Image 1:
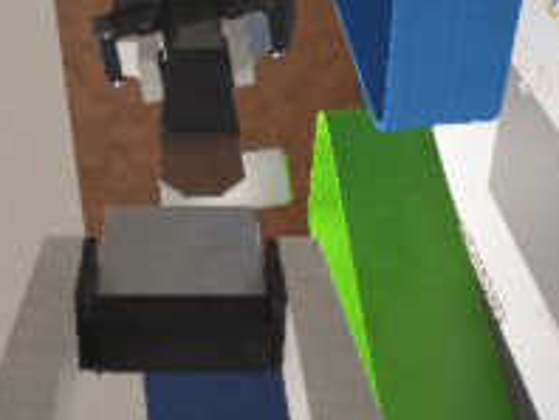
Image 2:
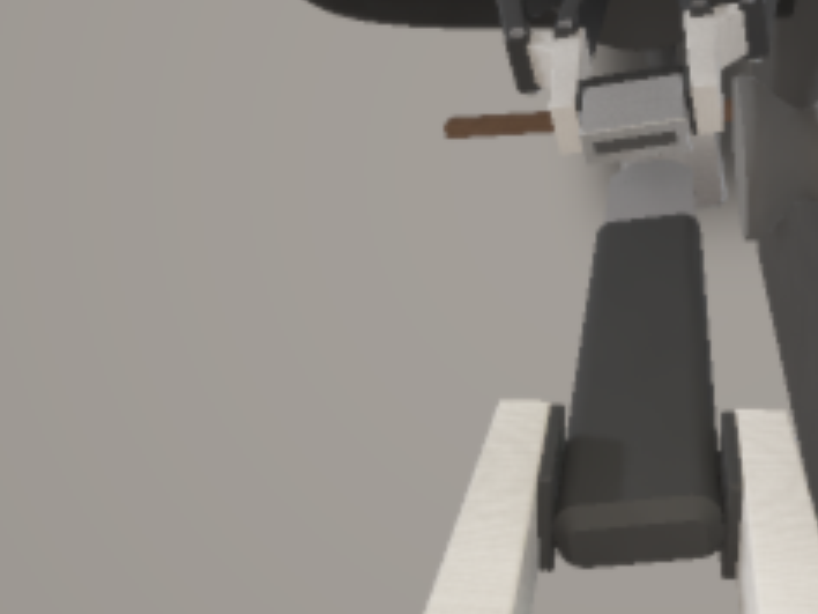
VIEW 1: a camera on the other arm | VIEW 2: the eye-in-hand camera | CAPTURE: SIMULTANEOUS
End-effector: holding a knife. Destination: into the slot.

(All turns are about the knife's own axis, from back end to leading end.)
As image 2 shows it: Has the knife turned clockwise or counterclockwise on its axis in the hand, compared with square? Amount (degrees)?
Counterclockwise, 10 degrees

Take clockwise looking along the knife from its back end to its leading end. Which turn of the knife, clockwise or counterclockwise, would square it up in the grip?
Clockwise
